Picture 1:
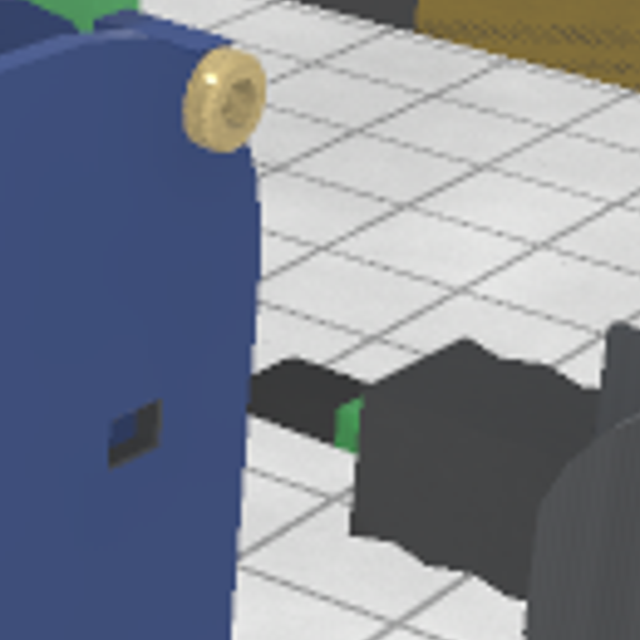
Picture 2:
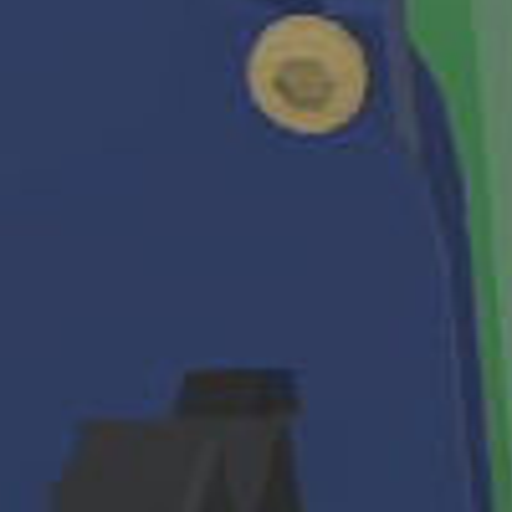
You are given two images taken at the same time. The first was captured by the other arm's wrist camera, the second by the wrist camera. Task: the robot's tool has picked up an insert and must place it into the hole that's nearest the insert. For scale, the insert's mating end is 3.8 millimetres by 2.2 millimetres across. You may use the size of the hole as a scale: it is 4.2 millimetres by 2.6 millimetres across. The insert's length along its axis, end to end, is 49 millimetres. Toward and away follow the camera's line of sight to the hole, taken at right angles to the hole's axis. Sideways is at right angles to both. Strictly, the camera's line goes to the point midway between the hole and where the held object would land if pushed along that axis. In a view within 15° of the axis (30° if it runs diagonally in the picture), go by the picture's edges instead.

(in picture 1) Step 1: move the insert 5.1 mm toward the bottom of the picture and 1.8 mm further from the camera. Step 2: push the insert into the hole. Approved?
Yes. It's already straight, so go ahead.
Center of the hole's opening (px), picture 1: x=135, y=434
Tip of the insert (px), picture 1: x=268, y=384
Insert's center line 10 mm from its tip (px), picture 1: x=423, y=441
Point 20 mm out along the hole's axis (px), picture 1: x=435, y=550
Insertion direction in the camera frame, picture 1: [-0.77, -0.34, 0.54]
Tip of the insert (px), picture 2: x=230, y=389
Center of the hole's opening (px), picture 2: x=253, y=392
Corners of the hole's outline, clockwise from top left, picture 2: x=209, y=371, x=290, y=370, x=296, y=413, x=216, y=414
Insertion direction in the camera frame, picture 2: [0.01, -0.60, 0.80]
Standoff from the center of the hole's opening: 8.0 mm
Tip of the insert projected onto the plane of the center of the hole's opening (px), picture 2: x=257, y=305
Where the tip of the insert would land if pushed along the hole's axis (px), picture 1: x=151, y=341
